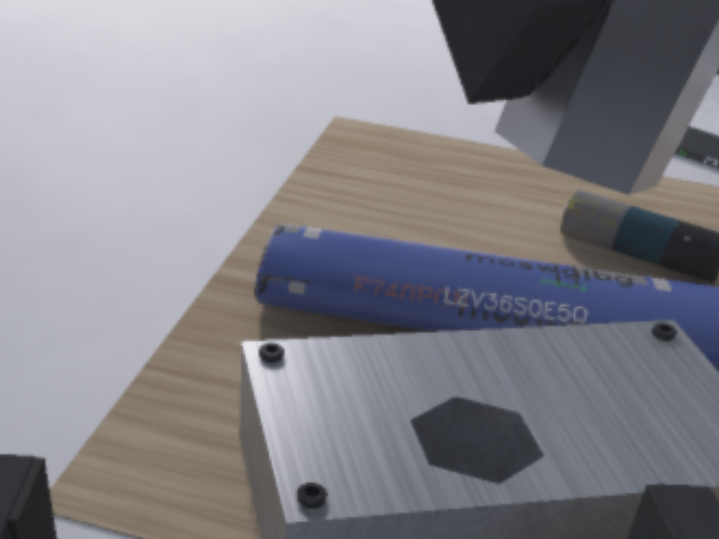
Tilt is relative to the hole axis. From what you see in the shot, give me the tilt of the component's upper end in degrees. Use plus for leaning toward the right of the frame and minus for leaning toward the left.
9°
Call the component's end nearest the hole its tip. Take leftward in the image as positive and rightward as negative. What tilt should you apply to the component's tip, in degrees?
-9°
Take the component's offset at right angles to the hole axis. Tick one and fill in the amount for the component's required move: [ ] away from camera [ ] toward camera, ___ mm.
Away from camera, 2 mm
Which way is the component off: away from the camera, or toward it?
toward
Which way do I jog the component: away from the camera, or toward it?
away
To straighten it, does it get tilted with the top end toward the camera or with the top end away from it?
Top toward
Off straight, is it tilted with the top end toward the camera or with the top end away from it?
Top away
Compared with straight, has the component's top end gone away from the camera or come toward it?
Away
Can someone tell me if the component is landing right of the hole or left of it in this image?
It's landing right of it.
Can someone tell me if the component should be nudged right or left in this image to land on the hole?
It should be nudged left.
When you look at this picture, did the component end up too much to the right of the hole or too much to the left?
right
